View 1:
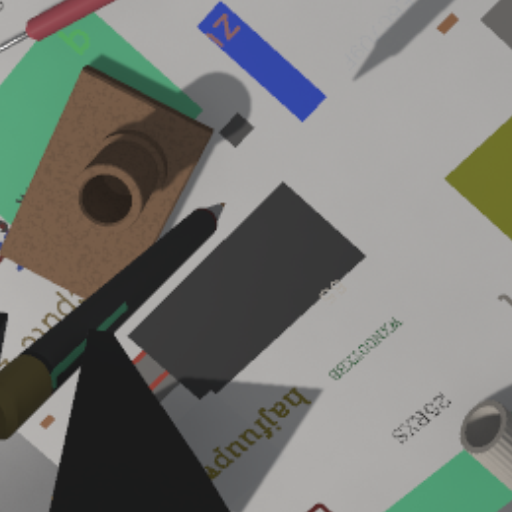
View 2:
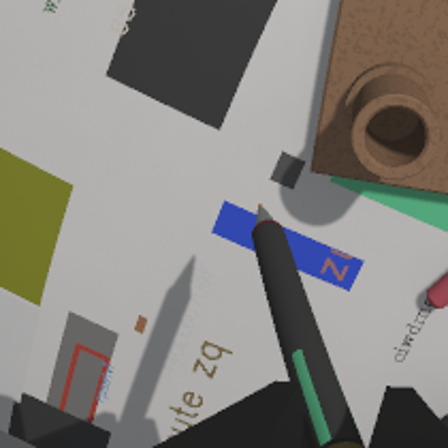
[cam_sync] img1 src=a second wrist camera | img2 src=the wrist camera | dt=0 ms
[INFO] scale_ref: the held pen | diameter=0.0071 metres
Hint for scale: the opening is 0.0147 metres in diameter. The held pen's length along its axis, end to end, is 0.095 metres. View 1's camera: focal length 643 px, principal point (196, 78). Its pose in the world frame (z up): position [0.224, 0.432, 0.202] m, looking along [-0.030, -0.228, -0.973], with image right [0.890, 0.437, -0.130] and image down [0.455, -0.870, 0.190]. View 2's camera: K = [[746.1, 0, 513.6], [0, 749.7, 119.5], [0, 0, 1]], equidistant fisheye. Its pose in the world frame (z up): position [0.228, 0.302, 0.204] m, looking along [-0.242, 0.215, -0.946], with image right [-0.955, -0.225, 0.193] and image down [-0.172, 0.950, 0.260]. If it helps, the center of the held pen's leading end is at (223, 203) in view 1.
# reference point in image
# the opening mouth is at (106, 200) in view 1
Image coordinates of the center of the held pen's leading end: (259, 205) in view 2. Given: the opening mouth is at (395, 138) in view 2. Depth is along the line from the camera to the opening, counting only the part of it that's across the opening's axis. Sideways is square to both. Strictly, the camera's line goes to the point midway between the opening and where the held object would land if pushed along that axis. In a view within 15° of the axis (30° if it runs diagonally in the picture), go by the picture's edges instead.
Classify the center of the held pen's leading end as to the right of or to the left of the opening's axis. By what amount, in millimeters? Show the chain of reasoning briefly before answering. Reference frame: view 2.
Leading end at (259, 205), opening at (395, 138)
Gap along the axis ≈ 8.5 mm
Pushed straight in, it lands at (264, 192)
Its miss has a component of 123.0 px to the left
Scale that way ≈ 4.21 px/mm
Offset = 123.0 / 4.21 = 29.2 mm
Answer: 29.2 mm left
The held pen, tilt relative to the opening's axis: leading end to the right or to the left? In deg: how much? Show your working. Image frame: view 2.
Leading end at (259, 205)
50 mm back along its center line: (293, 318)
If it were straight, that would be at (224, 315)
The difference has a component of 68.6 px to the right
At about 5.89 px/mm, that's 68.6 / 5.89 = 11.6 mm
Its back end leans asin(11.6 / 50) = 13° that way, so its leading end points to the left
Answer: 13° left
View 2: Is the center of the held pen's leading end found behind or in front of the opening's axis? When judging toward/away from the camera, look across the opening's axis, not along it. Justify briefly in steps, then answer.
View 2: leading end at (259, 205), opening at (395, 138)
View 1: leading end at (223, 203), opening at (106, 200)
Let g be the gap along the axis, d the offset away from view 2's camera, and s the offset to the right in view 2
s ≈ -29.2 mm
In view 2 it looks 10.6 mm out along the axis: 0.29 g + 0.92 d + 0.28 s = 10.6
In view 1 it looks -16.6 mm out along the axis: 0.45 g - 0.88 d + 0.16 s = -16.6
Solving: g = 8.3 mm, d = 17.8 mm
Answer: Behind
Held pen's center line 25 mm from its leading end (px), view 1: (190, 234)
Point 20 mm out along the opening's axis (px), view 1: (84, 229)
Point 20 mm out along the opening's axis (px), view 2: (399, 165)
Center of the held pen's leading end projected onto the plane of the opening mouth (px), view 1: (226, 191)
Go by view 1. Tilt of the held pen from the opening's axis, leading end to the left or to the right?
Right
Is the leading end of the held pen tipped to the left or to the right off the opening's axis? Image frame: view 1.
Right
